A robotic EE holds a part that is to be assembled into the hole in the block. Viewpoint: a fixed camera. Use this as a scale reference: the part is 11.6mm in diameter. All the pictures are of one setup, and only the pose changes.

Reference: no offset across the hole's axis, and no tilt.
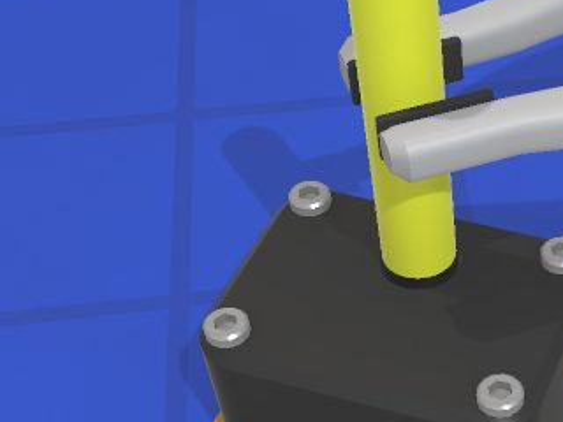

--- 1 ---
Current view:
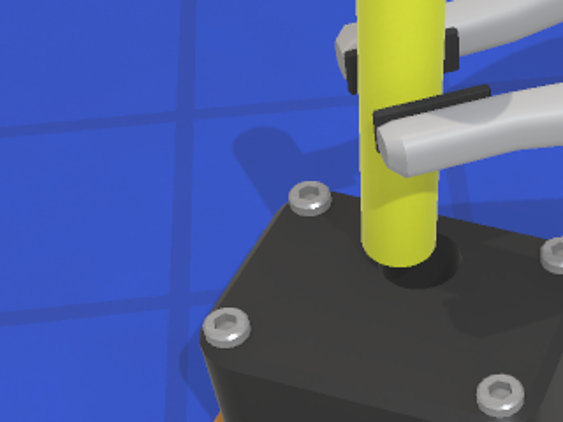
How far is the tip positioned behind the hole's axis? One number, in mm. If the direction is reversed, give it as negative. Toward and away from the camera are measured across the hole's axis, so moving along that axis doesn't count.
2.8
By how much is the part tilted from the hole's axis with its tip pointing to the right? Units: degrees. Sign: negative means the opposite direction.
-5
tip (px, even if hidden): (398,246)
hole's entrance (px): (419,259)
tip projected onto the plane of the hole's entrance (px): (399,249)

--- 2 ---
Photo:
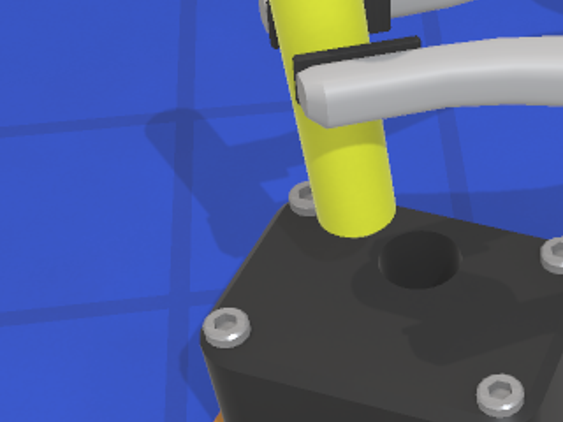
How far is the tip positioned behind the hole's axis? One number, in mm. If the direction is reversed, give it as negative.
-2.5
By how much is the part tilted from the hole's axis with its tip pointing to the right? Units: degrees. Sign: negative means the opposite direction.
2
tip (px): (358,218)
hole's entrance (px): (419,259)
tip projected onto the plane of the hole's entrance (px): (366,276)

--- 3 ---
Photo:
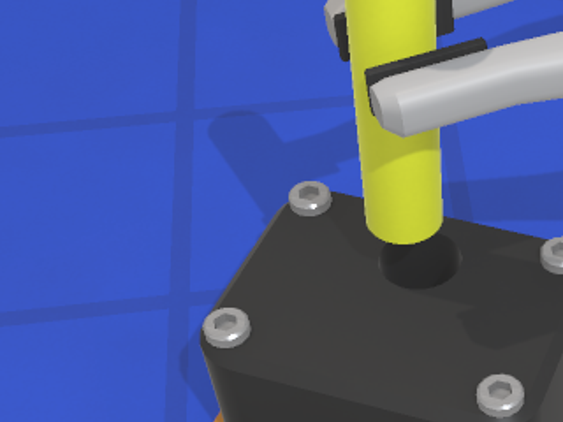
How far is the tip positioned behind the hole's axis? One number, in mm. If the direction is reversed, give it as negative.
-0.5
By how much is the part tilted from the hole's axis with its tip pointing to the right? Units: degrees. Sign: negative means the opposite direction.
-2
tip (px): (404,225)
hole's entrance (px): (419,259)
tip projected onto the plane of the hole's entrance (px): (409,262)

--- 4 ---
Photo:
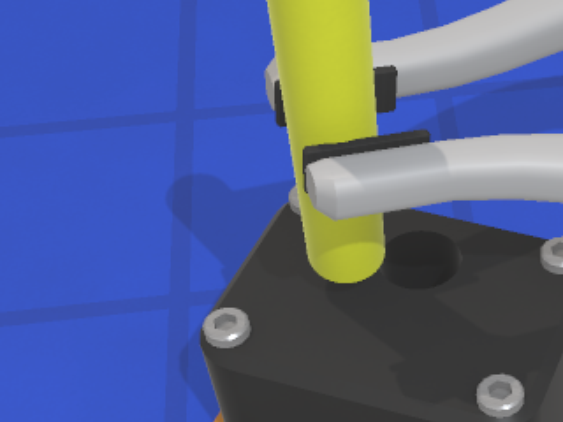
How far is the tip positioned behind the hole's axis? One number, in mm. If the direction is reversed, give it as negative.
-3.0
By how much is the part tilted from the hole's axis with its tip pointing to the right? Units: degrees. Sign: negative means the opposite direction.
-2
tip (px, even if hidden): (346,256)
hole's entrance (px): (419,259)
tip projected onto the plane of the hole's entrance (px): (351,281)

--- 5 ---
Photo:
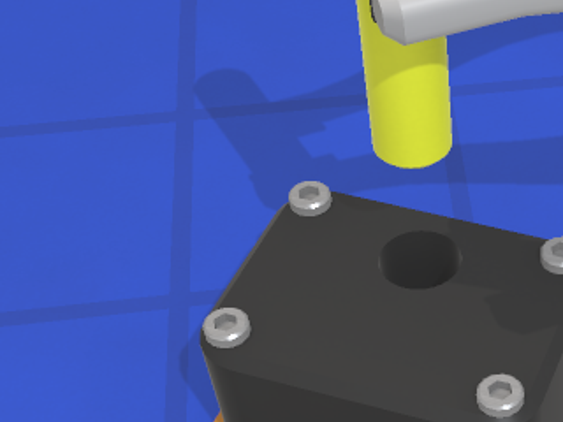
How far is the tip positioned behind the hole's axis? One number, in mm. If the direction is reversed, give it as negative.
2.5
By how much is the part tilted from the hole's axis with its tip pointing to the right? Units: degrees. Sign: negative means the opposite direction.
-1
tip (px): (413,150)
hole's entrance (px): (419,259)
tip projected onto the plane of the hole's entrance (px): (422,247)

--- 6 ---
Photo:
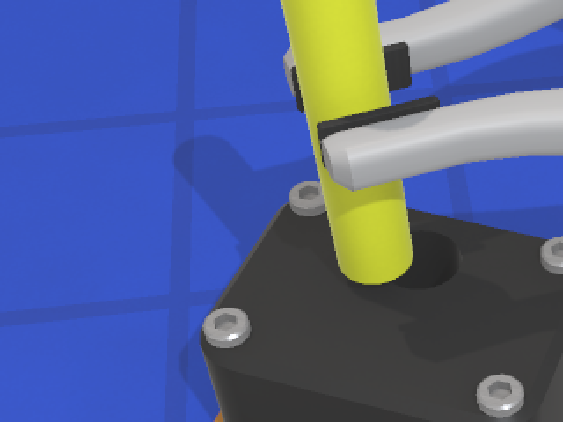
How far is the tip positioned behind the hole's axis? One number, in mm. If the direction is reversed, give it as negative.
-2.1
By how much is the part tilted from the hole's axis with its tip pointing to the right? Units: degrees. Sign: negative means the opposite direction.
2
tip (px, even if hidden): (376,263)
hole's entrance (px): (419,259)
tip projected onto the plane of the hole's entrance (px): (378,273)

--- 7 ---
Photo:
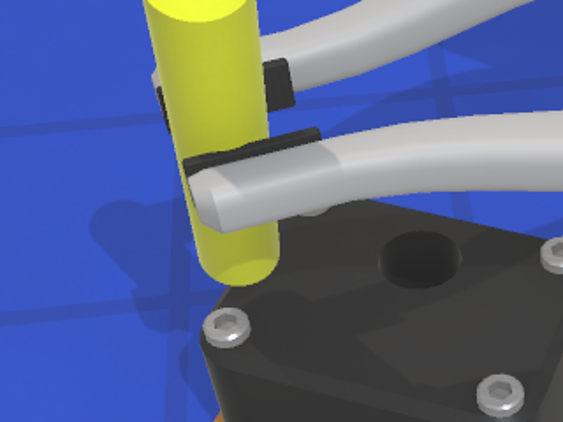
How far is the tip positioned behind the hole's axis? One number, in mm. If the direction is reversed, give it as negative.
-4.9
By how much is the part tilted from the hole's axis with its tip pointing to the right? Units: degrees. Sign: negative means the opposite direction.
-4
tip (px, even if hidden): (239,255)
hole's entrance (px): (419,259)
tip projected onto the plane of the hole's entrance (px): (253,307)
